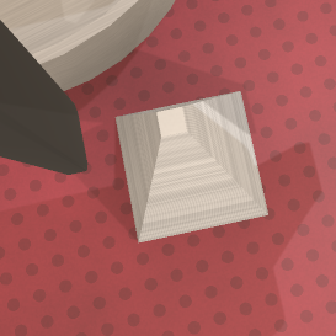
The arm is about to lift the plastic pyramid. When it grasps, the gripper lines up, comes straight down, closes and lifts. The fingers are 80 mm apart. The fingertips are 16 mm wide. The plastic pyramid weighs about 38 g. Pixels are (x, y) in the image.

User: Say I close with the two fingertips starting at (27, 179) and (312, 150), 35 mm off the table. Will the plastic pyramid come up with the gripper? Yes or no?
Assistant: Yes
